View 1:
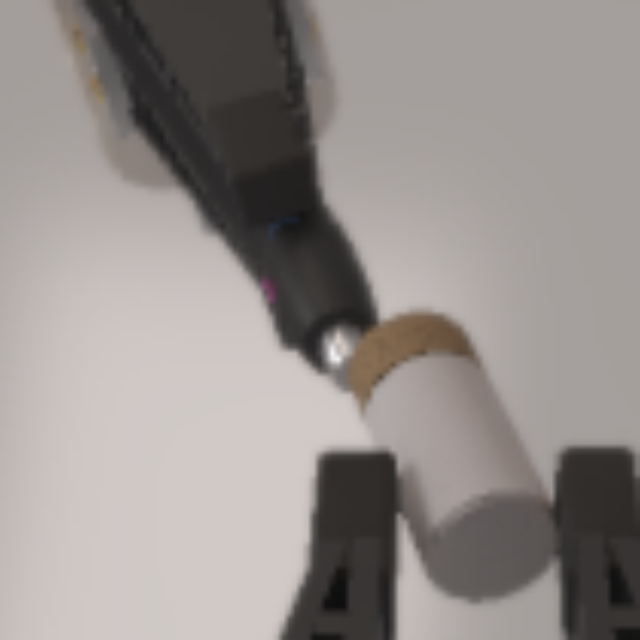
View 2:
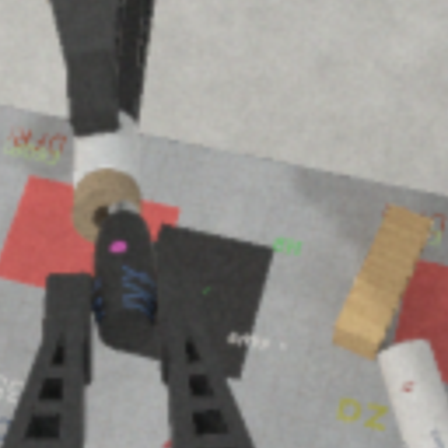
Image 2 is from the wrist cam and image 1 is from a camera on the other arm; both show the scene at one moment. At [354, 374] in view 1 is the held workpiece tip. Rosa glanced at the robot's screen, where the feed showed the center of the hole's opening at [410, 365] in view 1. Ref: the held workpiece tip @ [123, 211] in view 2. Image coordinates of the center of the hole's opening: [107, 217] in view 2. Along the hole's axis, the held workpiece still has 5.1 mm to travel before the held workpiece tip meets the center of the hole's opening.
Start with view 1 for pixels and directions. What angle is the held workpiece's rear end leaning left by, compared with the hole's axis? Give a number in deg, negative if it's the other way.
0
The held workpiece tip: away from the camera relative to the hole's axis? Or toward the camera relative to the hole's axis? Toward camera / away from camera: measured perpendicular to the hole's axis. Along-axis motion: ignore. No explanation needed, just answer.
Away
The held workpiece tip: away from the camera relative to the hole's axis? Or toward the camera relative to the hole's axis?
Away
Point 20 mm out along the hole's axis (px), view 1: [361, 255]
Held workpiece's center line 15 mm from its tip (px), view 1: [320, 292]
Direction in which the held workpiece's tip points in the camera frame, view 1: [0.30, 0.61, -0.73]
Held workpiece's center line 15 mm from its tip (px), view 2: [124, 267]
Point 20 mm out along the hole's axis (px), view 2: [106, 291]
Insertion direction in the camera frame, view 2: [-0.05, -0.61, 0.79]
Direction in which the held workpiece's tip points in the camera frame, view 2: [-0.05, -0.61, 0.79]
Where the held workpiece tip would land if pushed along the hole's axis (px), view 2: [123, 193]
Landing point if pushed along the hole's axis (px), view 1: [367, 404]
